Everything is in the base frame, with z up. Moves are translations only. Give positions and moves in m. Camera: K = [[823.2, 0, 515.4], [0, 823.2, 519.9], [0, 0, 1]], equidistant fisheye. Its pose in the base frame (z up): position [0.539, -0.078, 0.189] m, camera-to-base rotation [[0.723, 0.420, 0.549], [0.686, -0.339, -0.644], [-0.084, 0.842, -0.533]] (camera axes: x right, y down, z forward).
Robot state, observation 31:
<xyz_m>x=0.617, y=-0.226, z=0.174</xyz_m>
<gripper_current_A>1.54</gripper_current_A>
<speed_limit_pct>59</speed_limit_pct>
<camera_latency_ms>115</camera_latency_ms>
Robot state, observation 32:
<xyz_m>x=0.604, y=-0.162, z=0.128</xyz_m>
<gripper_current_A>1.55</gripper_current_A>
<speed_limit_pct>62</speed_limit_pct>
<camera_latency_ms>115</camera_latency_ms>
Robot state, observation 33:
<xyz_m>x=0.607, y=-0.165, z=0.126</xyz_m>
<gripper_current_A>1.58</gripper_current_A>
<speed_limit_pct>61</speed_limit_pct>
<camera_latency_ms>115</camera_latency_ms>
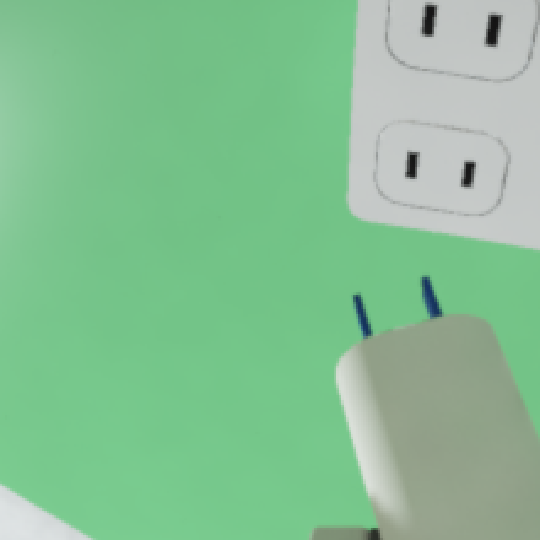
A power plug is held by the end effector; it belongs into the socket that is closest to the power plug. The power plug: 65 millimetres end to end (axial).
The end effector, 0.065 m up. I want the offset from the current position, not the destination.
x=0.000, y=0.000, z=0.065
